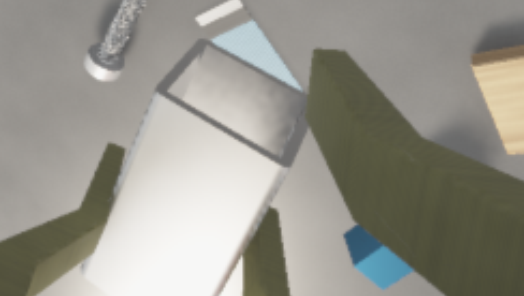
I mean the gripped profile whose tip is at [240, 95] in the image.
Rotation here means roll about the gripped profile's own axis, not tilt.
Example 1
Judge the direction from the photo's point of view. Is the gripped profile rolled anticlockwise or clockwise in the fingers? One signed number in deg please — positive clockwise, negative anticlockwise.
17
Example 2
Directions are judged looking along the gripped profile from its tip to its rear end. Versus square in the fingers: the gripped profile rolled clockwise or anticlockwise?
Clockwise
